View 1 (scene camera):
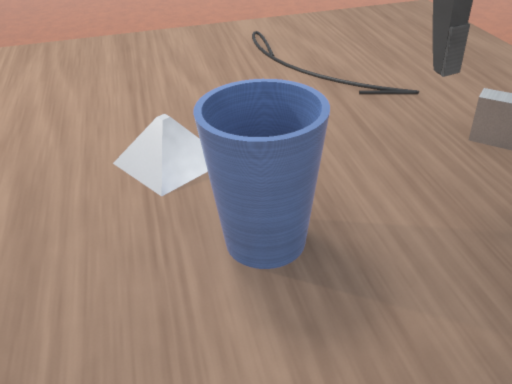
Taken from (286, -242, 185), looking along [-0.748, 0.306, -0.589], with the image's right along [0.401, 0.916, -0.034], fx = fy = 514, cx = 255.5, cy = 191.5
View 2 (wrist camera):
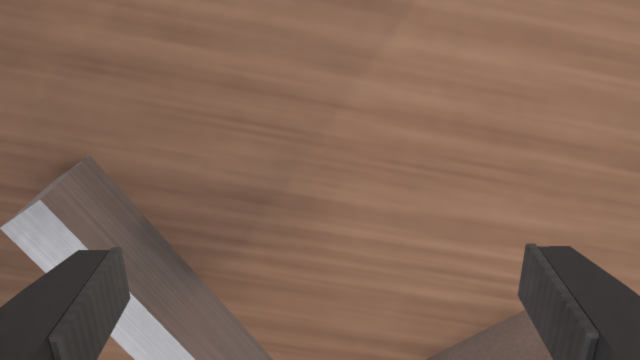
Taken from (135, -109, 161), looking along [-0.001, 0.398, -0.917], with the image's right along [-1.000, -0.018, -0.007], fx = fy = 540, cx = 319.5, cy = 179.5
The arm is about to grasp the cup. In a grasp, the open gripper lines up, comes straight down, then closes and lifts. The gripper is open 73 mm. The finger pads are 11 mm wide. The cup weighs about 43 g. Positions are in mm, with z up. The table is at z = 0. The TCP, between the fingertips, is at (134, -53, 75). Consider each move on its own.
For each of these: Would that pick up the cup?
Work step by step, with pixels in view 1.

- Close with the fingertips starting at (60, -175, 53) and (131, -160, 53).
Open fingertips: (209, 133) and (296, 200)
Their height above the table: 53 mm
Way in: clear.
The fingers overlap it by 27 mm from their tips.
Width at the pads: 59 mm
Once gripped, the pads press on it about 10° from head-on.
Weight: about 43 g
Center of mass: (263, 182), 9 mm horizontally from the middle of where it's gripped
The pads can hold that.
Answer: Yes

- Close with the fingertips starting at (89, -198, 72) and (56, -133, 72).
Open fingertips: (177, 136) and (277, 80)
Their height above the table: 72 mm
Way in: clear.
The fingers overlap it by 8 mm from their tips.
They meet a corner or a slope.
That's too steep for friction to hold.
Answer: No

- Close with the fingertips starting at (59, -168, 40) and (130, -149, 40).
Open fingertips: (222, 151) and (316, 215)
Their height above the table: 40 mm
Way in: clear.
The fingers overlap it by 40 mm from their tips.
Width at the pads: 57 mm
Once gripped, the pads press on it head-on.
Weight: about 43 g
Center of mass: (263, 182), 1 mm horizontally from the middle of where it's gripped
The pads can hold that.
Answer: Yes
